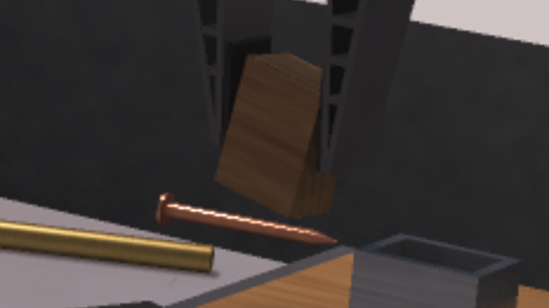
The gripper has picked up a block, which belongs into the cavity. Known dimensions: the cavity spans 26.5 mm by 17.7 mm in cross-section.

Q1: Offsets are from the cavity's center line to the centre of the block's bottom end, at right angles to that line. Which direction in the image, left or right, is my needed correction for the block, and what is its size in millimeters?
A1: Right, 41.3 mm
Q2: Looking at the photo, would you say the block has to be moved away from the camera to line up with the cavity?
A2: No
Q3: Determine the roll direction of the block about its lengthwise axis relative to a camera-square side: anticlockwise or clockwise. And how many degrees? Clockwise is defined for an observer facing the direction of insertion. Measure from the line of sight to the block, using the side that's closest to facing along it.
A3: 36 degrees clockwise
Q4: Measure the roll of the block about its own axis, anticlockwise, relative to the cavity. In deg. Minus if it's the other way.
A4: -10
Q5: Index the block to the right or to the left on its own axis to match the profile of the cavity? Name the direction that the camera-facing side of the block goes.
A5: Right
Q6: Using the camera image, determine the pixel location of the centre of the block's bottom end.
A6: x=271, y=197
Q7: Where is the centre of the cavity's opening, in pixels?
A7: x=438, y=255
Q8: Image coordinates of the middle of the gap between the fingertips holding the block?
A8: x=289, y=154
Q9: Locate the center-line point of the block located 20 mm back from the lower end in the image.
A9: x=292, y=120
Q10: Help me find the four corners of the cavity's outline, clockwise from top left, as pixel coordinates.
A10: x=372, y=250, x=406, y=238, x=504, y=259, x=472, y=272
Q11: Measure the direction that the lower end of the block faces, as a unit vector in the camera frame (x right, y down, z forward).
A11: [-0.27, 0.93, 0.25]
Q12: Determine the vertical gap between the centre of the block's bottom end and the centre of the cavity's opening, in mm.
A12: 6.4
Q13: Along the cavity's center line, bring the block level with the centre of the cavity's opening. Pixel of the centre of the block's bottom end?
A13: x=268, y=222
